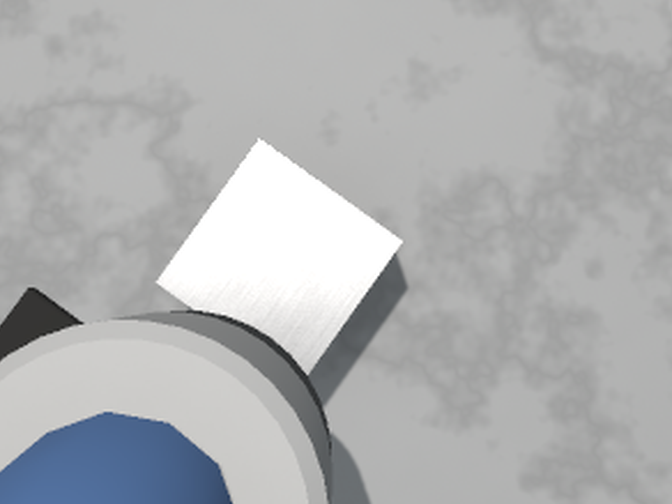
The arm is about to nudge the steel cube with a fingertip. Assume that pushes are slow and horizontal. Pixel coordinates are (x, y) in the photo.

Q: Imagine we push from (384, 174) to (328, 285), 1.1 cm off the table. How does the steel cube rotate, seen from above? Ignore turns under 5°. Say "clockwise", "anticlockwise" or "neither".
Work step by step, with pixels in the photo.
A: In the photo, it goes mostly down.
The center of mass is at (284, 263).
The push's line passes right of the center of mass.
Pushing down, right of the center of mass, turns it clockwise.
Answer: clockwise
